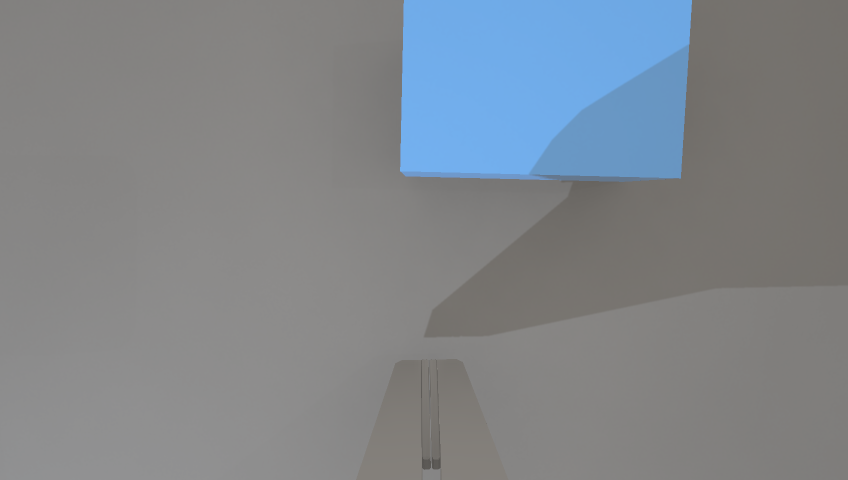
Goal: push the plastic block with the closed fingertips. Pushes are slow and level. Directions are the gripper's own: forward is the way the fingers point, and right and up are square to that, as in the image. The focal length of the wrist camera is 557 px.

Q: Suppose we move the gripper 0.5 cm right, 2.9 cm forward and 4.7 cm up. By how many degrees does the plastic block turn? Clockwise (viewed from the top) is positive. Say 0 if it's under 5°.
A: 13

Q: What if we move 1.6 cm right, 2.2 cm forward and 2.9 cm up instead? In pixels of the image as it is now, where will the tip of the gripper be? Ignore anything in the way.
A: [491, 214]
